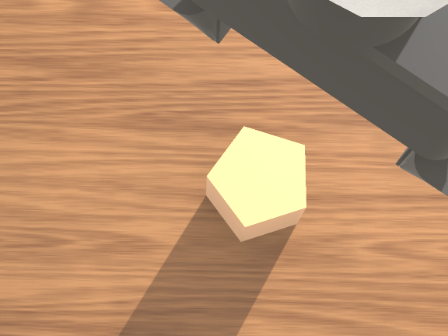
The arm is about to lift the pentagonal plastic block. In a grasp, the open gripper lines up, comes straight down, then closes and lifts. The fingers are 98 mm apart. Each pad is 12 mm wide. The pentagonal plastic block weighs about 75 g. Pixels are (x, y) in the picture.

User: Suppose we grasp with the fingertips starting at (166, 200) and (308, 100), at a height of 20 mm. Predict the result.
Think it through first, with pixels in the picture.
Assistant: Way in: clear.
The fingers overlap it by 24 mm from their tips.
Width at the pads: 36 mm
Once gripped, the pads press on it about 25° from head-on.
Weight: about 75 g
Center of mass: (258, 186), 22 mm horizontally from the middle of where it's gripped
The pads can hold that.
Answer: It's held firmly, and lifts cleanly.
